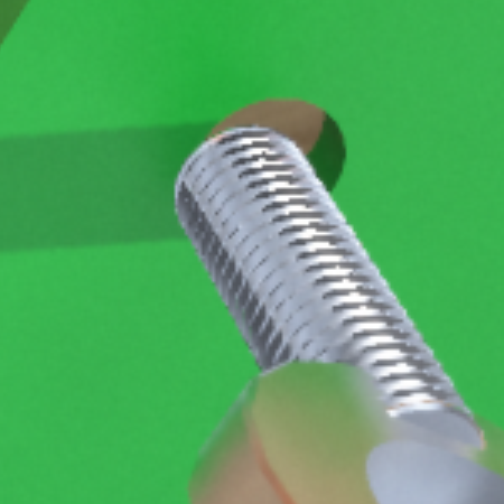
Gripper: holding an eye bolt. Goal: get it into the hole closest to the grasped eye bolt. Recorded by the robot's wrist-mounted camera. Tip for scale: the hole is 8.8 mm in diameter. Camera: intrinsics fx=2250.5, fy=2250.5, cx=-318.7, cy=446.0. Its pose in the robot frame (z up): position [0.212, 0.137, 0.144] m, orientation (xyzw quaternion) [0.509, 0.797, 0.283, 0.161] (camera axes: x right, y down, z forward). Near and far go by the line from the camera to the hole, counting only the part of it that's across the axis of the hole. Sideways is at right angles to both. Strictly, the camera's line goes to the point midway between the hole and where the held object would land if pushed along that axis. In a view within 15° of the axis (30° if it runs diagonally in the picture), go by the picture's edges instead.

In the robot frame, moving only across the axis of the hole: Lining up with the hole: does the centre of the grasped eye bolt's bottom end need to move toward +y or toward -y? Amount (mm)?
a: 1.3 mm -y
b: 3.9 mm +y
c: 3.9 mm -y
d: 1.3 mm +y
d
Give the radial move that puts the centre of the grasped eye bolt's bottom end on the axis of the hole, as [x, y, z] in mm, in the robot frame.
[-1.6, 1.3, 0.0]
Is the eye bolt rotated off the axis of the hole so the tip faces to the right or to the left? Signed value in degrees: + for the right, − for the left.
-4.0
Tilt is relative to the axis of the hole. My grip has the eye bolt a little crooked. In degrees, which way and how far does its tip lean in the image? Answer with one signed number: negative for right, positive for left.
4.0°
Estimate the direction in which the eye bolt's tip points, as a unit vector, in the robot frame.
[0.05, -0.05, -1.00]
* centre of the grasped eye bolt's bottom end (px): [237, 182]
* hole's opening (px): [269, 164]
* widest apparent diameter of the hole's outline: 157 px
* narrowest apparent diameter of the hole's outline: 124 px
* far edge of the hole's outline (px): [294, 220]
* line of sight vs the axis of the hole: 34.6°
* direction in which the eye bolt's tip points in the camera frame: [-0.10, -0.59, 0.80]
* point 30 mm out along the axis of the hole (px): [419, 491]
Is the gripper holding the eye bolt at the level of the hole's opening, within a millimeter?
yes
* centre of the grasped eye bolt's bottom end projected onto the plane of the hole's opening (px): [235, 178]
